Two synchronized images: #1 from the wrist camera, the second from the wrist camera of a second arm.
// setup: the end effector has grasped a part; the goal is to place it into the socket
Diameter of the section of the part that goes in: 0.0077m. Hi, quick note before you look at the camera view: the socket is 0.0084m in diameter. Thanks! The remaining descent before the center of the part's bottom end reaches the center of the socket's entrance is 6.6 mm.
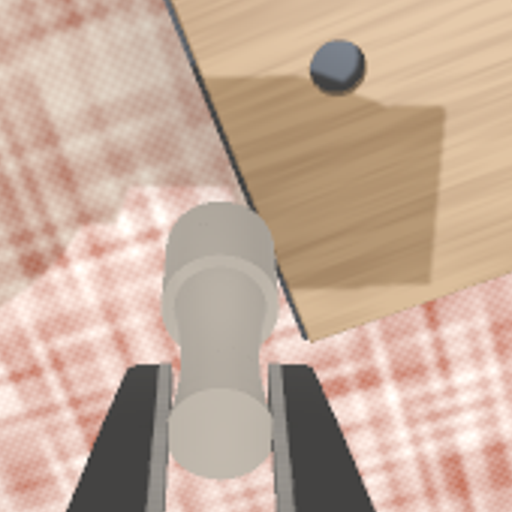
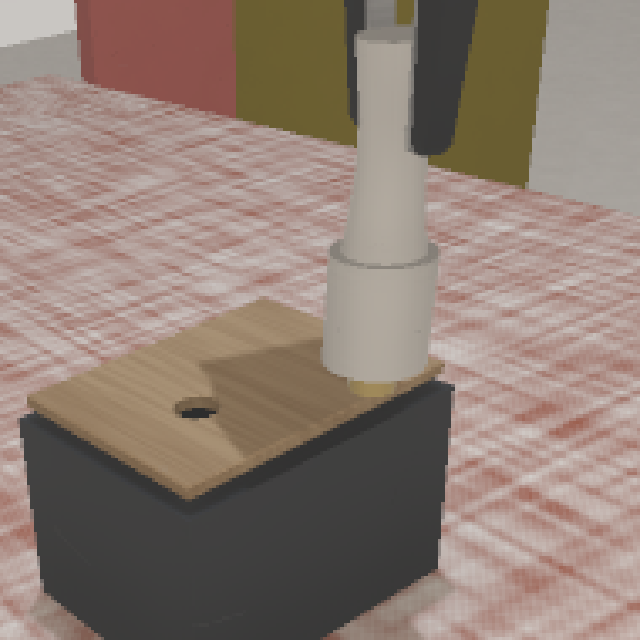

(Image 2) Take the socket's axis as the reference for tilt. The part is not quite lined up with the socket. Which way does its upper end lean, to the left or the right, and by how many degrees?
To the right, 2°
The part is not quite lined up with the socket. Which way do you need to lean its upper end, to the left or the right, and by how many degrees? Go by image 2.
To the left, 2°
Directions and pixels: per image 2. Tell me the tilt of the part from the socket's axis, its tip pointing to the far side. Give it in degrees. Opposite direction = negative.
-1
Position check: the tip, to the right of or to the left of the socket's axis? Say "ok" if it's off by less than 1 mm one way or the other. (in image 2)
Right
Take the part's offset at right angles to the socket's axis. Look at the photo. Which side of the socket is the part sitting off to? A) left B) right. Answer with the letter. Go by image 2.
B
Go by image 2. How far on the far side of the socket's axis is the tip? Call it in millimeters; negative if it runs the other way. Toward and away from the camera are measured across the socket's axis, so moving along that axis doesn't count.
-6.9
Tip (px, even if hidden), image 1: (220, 237)
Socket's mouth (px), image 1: (338, 68)
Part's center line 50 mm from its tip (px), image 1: (220, 414)
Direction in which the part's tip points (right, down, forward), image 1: [0.01, -0.53, 0.85]
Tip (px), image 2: (371, 387)
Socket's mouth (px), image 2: (196, 406)
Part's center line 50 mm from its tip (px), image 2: (399, 67)
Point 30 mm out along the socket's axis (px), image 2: (189, 244)
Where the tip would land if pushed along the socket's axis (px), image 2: (369, 423)
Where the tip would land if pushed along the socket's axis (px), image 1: (220, 221)
